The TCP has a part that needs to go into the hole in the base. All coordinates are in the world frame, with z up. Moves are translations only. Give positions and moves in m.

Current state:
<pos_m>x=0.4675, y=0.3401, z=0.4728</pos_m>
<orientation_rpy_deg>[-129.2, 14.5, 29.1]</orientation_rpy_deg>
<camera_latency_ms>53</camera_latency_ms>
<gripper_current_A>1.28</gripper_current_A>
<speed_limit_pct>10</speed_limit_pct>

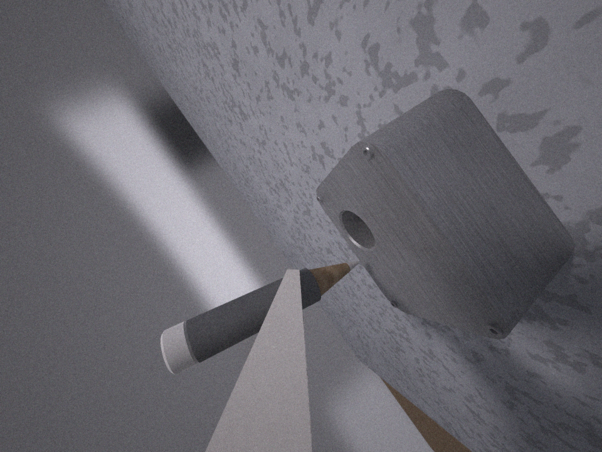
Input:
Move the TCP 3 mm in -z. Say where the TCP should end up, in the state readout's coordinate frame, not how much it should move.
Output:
x=0.4675, y=0.3401, z=0.4698
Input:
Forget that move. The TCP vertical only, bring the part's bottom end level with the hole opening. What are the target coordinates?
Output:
x=0.4675, y=0.3401, z=0.4666
